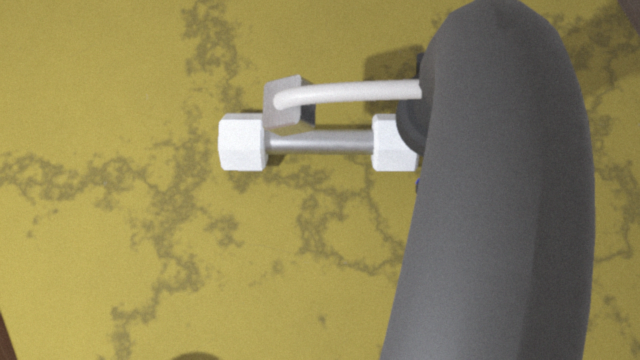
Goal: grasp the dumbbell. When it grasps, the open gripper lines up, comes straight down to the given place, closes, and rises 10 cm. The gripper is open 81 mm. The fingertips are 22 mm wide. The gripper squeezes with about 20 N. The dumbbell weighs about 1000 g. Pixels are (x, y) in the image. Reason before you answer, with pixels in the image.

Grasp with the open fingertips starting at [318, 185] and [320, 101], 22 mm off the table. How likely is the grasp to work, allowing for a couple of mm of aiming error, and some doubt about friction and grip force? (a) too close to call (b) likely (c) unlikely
Way in: clear.
The fingers overlap it by 14 mm from their tips.
Width at the pads: 23 mm
Once gripped, the pads press on it head-on.
Weight: about 1000 g
Center of mass: [319, 141], 0 mm horizontally from the middle of where it's gripped
The pads can hold that.
Answer: b
